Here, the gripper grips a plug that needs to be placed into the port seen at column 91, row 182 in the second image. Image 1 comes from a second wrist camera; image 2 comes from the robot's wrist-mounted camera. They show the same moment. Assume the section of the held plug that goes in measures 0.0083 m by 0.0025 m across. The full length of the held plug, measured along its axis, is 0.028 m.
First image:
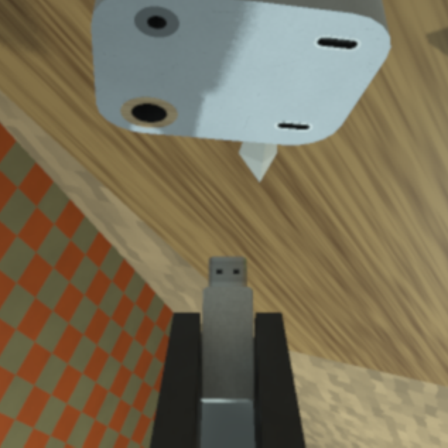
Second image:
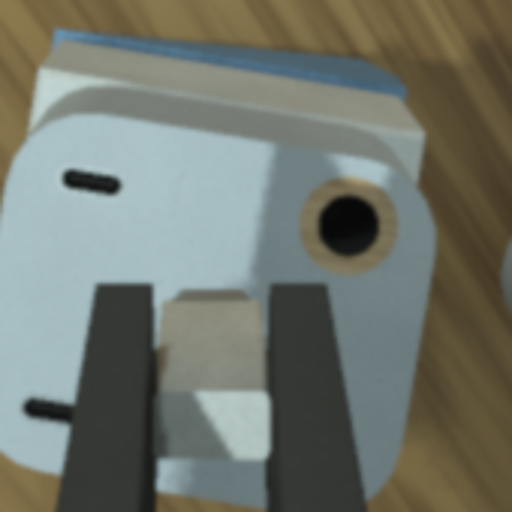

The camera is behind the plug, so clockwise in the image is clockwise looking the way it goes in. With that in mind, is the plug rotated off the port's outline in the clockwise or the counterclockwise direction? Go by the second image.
It's rotated off in the counterclockwise direction.
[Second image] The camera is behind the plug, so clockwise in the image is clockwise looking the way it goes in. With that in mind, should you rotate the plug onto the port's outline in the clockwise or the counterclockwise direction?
Rotate it in the clockwise direction.
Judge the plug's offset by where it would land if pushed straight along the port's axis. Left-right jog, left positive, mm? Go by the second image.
17.2 mm
